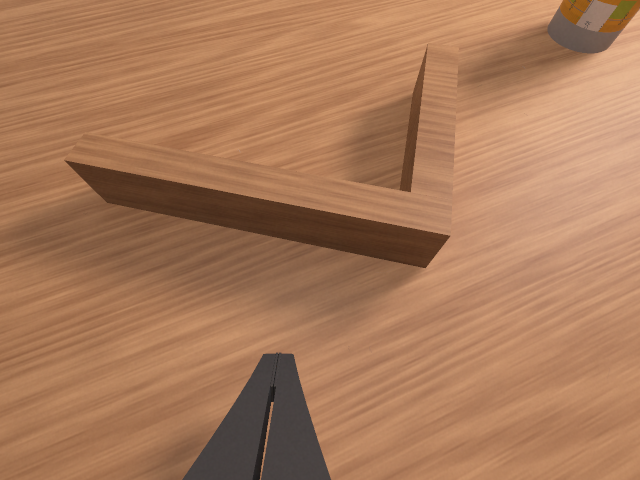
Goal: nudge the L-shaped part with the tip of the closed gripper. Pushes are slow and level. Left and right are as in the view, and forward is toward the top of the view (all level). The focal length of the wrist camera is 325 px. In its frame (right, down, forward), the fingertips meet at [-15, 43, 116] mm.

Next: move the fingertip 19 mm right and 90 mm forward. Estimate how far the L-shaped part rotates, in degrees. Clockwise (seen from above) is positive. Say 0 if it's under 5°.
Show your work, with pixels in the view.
The push goes from [279, 359] to [330, 163].
In the view, it goes mostly up.
The center of mass is at [329, 173]. Projected to the push's height, it's at [330, 164].
The push's line passes through the center of mass.
Pushing up, through the center of mass, slides it with almost no turn.
Answer: 0
